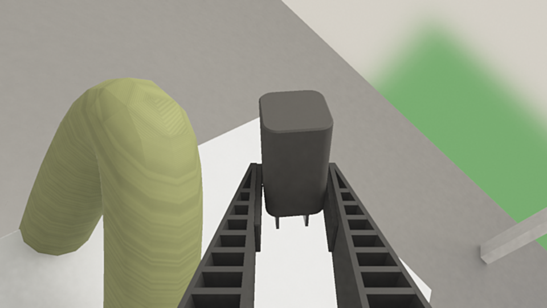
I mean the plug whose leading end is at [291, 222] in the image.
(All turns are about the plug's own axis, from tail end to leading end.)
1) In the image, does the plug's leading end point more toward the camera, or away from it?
Away
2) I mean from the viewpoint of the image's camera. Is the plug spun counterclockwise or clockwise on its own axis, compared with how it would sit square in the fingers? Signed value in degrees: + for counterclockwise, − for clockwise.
+5.7
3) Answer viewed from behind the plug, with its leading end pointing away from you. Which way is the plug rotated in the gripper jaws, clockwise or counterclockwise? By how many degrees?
Counterclockwise, 5.7°
